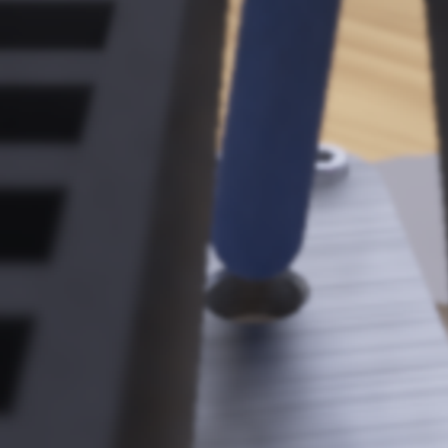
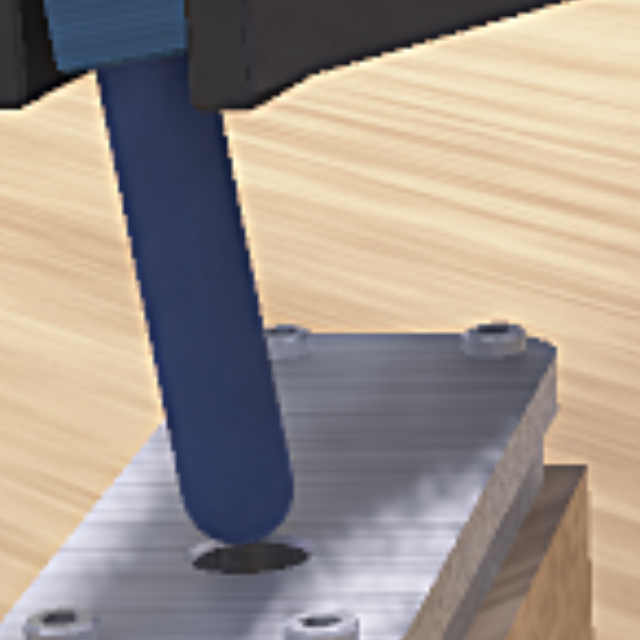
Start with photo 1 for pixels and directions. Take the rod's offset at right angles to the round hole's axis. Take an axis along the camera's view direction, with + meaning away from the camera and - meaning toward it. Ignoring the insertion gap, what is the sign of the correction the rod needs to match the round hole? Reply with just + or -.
-

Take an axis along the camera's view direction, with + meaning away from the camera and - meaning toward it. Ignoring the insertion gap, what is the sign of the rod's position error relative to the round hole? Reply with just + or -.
+

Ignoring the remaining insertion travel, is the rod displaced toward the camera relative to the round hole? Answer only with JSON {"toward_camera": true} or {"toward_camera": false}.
{"toward_camera": false}

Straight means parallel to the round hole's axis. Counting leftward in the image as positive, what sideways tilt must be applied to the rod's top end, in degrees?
8°
